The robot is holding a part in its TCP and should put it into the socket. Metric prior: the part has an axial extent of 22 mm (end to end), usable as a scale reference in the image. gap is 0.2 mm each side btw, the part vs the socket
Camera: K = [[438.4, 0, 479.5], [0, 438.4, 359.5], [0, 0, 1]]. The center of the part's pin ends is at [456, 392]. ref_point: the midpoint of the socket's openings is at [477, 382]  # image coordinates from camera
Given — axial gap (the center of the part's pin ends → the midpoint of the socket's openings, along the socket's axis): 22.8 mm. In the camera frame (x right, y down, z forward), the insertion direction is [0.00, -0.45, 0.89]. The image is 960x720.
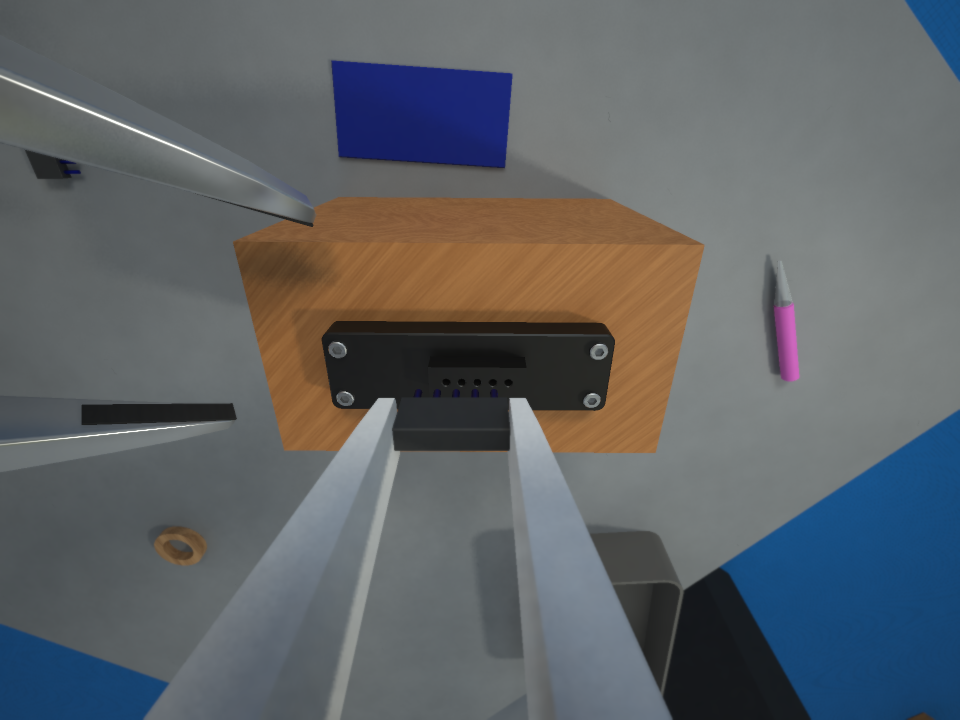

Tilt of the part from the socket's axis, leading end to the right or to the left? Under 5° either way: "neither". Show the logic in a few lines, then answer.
Leading end at [456, 392]
20 mm back along its center line: [452, 436]
If it were straight, that would be at [451, 437]
The difference has a component of 0.3 px to the right
At about 4.37 px/mm, that's 0.3 / 4.37 = 0.1 mm
Its tail end leans asin(0.1 / 20) = 0° that way
Answer: neither
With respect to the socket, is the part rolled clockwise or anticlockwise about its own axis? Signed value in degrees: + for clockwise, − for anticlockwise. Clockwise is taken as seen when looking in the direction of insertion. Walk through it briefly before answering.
Across its leading end, its midline runs from [415, 392] to [497, 392]
Matched to the socket, that would run from [415, 391] to [497, 392]
So it's rolled about 0°
Answer: 0
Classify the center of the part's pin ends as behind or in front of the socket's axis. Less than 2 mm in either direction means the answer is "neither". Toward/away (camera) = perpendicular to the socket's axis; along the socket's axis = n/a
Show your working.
Leading end at [456, 392], socket at [477, 382]
Gap along the axis ≈ 22.8 mm
Pushed straight in, it lands at [460, 354]
Its miss has a component of 27.2 px toward the viewer
Scale that way ≈ 2.74 px/mm
Offset = 27.2 / 2.74 = 9.9 mm
Answer: in front
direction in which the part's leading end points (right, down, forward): [0.00, -0.44, 0.90]
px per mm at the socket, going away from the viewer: 2.7
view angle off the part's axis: 30°
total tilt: 1°
